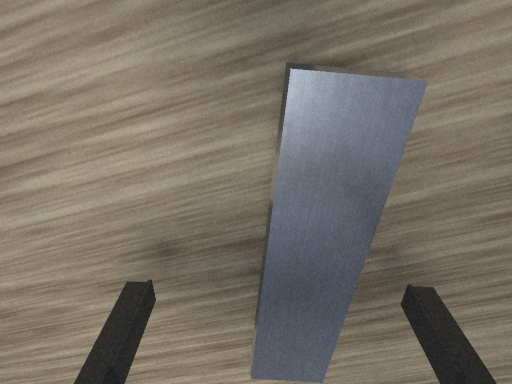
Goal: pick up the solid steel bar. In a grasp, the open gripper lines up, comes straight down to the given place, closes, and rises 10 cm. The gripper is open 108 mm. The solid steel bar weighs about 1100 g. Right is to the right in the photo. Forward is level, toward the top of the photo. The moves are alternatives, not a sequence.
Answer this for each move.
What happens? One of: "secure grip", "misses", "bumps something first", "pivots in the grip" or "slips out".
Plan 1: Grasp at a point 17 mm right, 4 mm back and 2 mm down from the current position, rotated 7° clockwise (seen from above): misses
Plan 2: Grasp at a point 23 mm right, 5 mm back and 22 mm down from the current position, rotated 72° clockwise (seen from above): bumps something first
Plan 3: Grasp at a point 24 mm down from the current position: secure grip
